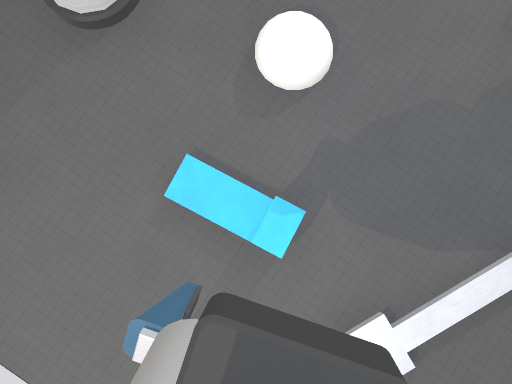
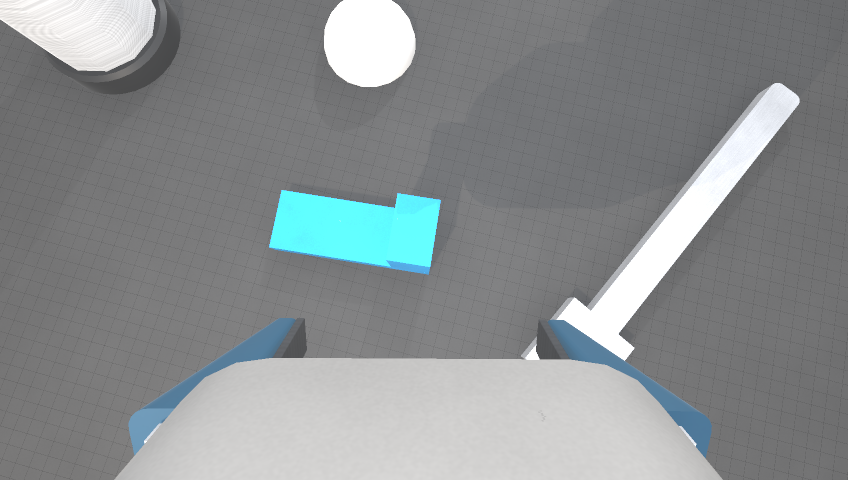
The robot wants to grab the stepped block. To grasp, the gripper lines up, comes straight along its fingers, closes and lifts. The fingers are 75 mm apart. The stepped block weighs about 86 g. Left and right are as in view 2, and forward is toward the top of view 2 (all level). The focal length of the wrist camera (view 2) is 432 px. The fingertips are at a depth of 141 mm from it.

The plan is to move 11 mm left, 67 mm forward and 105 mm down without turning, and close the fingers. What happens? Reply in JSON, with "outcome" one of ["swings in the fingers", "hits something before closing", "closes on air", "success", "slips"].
{"outcome": "success"}
